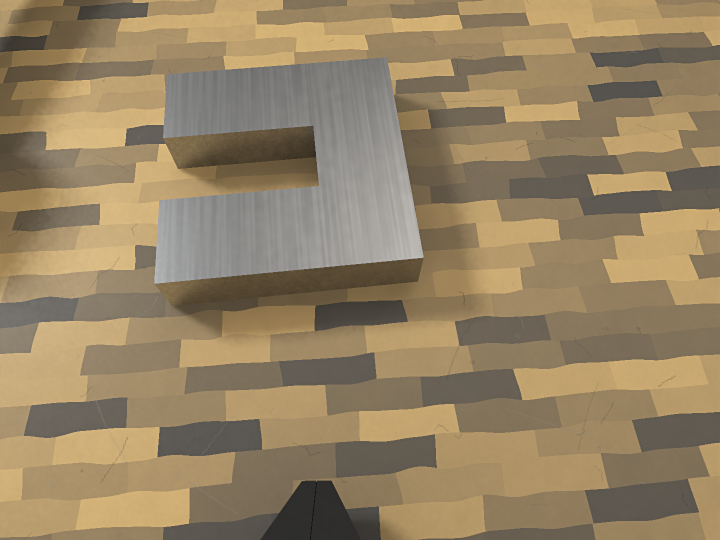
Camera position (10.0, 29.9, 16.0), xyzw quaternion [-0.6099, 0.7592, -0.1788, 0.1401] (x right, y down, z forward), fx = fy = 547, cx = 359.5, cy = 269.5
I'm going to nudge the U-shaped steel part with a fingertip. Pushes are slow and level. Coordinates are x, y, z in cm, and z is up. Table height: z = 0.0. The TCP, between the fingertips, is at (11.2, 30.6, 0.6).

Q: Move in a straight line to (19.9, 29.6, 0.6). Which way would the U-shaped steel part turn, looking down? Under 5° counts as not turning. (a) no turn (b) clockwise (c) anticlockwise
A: a
